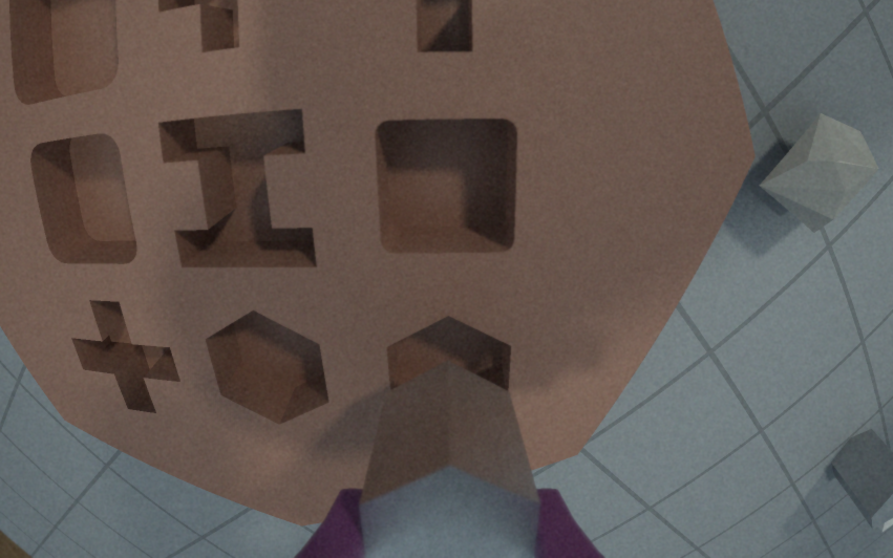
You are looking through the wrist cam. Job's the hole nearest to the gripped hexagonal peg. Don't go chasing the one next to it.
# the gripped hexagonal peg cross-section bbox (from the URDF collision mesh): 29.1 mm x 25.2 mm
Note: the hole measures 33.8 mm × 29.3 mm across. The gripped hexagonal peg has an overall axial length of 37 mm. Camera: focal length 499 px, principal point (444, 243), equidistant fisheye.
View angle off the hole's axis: 36°
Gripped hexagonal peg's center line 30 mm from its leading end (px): (449, 514)
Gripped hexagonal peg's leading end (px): (447, 423)
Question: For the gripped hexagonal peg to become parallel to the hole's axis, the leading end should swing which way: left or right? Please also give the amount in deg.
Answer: Right, 1°
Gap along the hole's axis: 18.8 mm
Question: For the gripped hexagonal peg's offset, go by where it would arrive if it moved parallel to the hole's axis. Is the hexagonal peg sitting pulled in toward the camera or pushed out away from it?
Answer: Pulled in toward the camera, 1.2 mm.
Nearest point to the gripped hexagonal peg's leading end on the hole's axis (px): (449, 427)
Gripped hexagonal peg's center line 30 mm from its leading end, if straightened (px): (447, 538)
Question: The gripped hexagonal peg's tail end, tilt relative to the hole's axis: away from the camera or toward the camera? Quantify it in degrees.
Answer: Toward, 12°
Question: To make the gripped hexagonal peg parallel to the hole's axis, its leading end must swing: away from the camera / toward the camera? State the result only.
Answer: Toward
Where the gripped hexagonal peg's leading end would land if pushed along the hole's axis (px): (448, 372)
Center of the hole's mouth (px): (449, 376)
